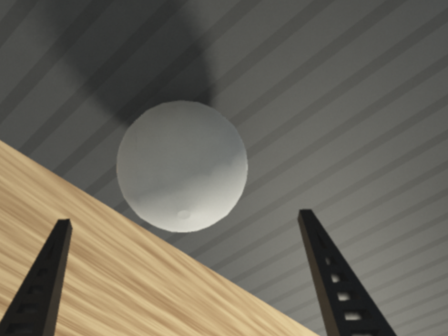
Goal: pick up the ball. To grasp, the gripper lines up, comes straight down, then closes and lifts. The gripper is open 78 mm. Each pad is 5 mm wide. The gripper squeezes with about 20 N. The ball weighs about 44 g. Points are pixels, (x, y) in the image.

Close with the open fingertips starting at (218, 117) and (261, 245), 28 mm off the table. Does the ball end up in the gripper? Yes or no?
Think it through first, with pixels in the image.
Way in: clear.
The fingers overlap it by 17 mm from their tips.
They only catch its edge, so the first finger pushes it aside.
Answer: No
